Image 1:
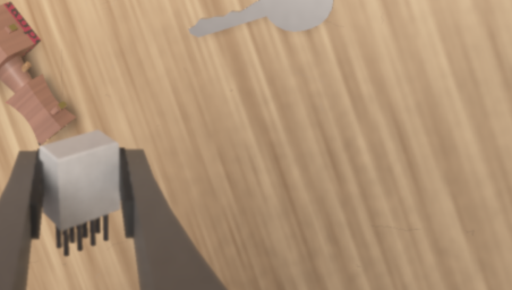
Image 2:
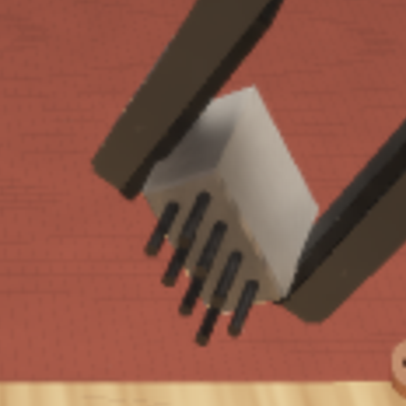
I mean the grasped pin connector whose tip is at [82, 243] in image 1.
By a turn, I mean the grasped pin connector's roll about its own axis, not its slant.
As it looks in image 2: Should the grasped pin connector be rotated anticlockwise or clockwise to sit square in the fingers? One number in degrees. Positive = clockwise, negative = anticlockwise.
-30

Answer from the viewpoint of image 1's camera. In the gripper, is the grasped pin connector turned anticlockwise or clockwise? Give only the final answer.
Anticlockwise

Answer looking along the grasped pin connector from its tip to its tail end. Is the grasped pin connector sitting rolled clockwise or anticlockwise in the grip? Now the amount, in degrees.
Clockwise, 30°
